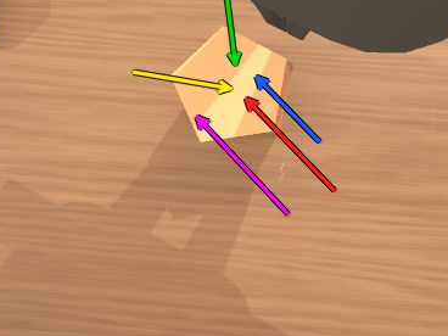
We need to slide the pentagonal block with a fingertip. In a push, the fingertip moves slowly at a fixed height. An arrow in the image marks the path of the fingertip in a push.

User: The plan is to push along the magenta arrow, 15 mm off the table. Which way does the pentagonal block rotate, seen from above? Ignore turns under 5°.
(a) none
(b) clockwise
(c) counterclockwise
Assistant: b
